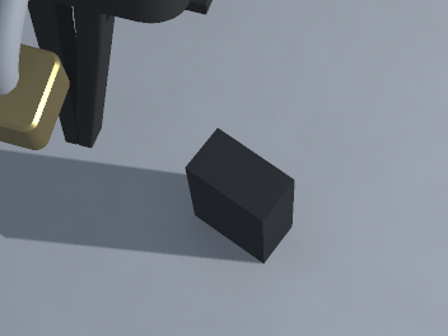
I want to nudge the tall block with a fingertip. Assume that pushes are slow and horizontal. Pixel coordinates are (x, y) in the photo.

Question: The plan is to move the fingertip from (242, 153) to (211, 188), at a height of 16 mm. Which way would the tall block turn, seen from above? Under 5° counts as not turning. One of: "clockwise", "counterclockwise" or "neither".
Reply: counterclockwise
